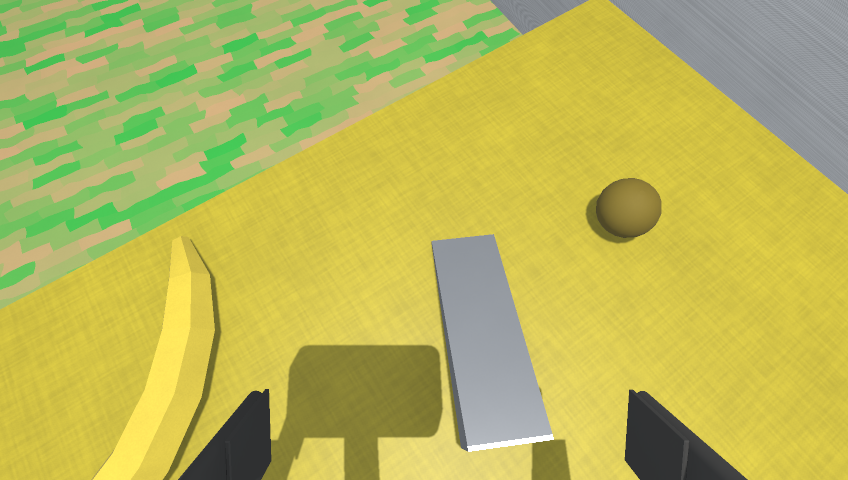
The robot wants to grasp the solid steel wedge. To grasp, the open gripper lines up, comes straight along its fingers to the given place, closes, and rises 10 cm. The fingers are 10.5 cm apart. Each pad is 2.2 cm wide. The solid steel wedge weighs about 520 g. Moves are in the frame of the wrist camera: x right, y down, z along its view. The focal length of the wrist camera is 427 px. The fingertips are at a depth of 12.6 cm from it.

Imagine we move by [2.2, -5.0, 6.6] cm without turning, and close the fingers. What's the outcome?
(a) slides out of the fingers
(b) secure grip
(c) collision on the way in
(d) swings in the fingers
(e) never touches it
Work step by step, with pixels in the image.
Open fingertips: [373, 250] and [606, 251]
Their height above the table: 5.0 cm
Way in: clear.
Between the pads: nothing. They close 4.2 cm short of it.
Answer: e
